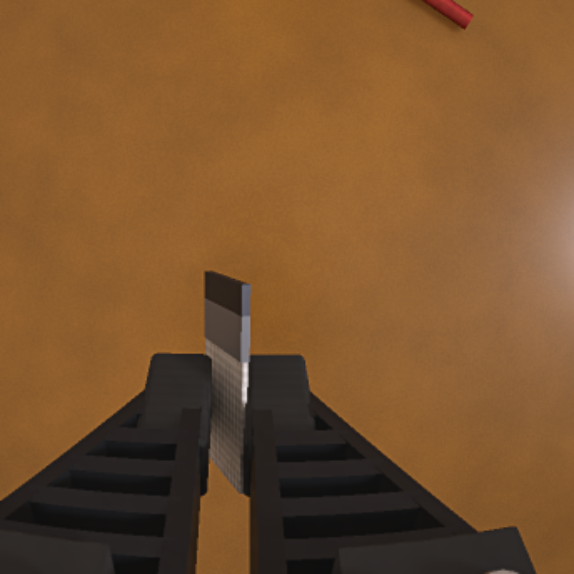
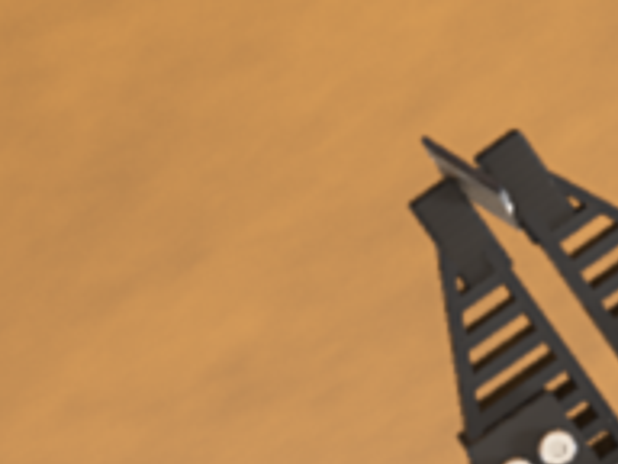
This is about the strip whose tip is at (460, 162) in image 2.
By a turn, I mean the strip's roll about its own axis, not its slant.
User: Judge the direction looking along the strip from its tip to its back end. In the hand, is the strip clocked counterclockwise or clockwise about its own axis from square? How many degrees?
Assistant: Counterclockwise, 20°
